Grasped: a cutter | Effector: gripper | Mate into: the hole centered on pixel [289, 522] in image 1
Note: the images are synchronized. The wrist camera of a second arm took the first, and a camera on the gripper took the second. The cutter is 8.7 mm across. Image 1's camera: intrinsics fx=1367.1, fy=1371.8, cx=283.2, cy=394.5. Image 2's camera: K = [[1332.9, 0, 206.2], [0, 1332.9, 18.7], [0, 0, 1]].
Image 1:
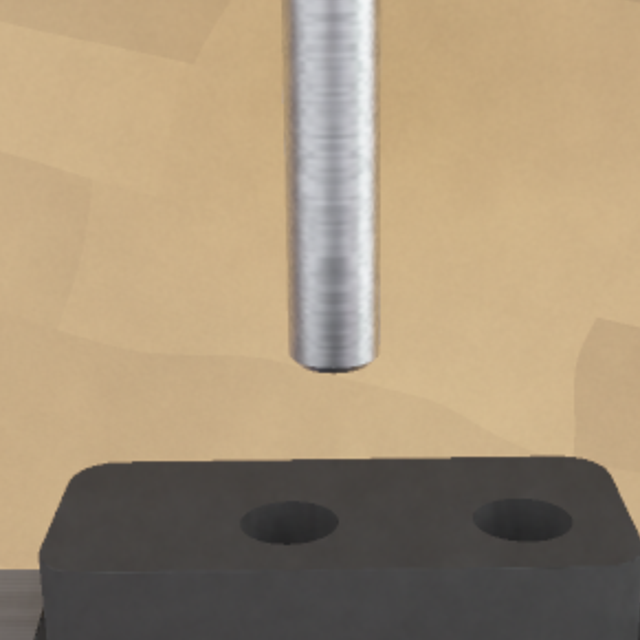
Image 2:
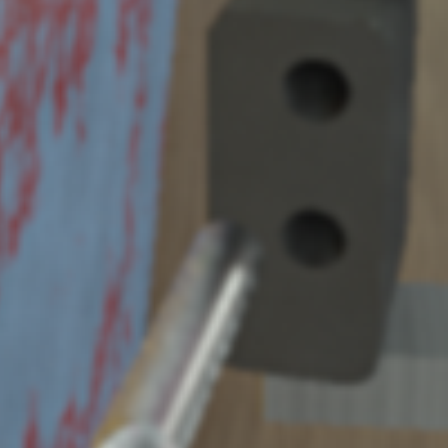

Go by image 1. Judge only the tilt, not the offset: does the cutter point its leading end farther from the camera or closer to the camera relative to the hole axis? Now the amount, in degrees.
Farther, 1°
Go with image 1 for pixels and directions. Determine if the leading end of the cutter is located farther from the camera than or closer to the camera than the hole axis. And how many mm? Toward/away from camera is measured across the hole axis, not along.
Farther, 8.3 mm
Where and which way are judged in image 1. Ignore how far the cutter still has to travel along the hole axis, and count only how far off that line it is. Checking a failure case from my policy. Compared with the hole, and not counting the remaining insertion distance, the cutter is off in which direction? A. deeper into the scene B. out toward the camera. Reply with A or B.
A
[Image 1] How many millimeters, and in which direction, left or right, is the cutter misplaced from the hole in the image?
4.6 mm, right
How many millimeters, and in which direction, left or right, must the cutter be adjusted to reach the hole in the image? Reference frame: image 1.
4.6 mm, left
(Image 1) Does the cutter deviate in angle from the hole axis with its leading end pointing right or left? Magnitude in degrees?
0°
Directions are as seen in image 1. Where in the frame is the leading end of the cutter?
(334, 360)
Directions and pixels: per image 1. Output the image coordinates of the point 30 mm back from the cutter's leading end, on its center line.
(331, 37)
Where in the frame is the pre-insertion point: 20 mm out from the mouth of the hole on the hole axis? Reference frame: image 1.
(283, 316)
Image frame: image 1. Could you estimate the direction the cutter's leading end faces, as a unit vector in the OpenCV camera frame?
[0.02, 0.93, 0.36]
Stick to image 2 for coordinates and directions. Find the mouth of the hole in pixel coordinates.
(313, 239)
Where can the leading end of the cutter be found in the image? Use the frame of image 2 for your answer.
(230, 249)
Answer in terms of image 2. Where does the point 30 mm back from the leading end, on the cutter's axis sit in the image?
(167, 384)
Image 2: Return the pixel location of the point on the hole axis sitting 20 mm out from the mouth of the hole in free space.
(284, 317)
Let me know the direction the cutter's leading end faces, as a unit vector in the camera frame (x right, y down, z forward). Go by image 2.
[0.24, -0.32, 0.92]
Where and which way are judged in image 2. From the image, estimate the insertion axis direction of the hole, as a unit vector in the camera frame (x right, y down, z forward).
[0.25, -0.32, 0.91]
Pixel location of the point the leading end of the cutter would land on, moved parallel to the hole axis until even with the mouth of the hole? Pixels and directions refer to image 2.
(252, 203)
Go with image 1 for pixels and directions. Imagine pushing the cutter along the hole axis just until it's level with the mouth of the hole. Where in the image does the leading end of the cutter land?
(336, 484)
